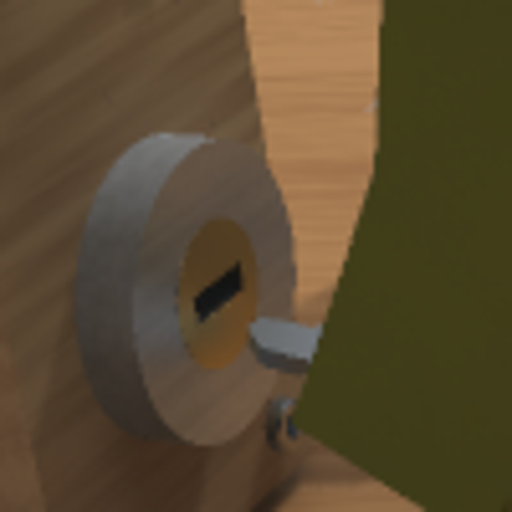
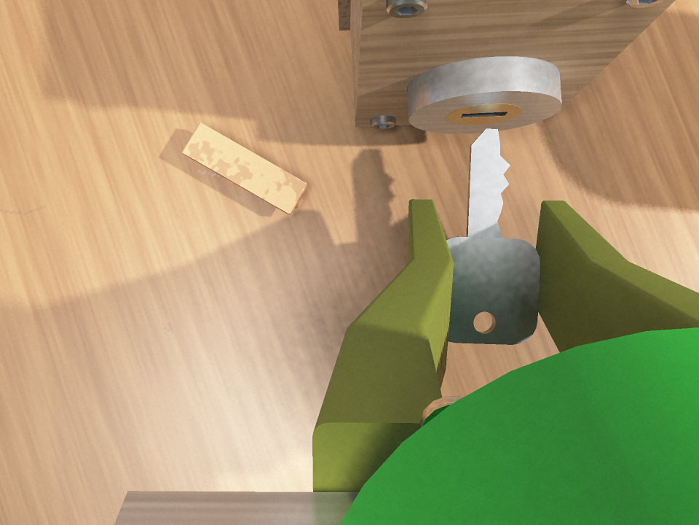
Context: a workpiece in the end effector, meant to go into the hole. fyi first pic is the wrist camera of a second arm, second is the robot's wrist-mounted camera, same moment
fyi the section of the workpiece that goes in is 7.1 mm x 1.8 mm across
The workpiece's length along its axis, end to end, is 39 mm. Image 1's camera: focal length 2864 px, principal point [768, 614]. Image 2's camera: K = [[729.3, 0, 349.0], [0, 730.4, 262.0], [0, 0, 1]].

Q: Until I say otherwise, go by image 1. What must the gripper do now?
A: Tilt the workpiece's back end 8 degrees toward the top of the picture, pivoting on its tip. Shift the workpiece 3.0 mm toward the top of the picture and 3.8 mm toward the viewer. Then slide it straight in.
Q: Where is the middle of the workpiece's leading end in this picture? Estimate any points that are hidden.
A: [254, 331]
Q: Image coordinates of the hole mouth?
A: [218, 293]
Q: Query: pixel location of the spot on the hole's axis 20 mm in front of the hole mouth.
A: [426, 314]
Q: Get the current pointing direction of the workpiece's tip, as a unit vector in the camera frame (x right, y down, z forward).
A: [-0.90, -0.26, 0.34]
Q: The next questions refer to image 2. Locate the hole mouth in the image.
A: [483, 114]
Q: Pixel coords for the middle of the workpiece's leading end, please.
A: [491, 129]
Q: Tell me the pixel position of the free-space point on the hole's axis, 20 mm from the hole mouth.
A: [491, 228]
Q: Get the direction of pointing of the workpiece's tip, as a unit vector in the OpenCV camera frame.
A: [0.03, -1.00, -0.04]
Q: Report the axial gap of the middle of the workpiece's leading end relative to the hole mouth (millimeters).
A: 1.6 mm
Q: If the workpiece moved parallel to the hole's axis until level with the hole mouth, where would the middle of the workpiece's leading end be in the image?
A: [490, 120]
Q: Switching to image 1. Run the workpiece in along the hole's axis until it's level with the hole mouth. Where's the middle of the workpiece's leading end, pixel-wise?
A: [238, 330]
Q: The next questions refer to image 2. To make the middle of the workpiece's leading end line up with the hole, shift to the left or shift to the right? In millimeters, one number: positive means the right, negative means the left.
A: -1.1
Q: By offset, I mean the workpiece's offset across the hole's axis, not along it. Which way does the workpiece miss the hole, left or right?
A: right
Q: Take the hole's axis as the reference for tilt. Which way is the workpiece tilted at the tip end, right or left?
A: Right
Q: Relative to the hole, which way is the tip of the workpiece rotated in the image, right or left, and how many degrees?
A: Right, 6 degrees
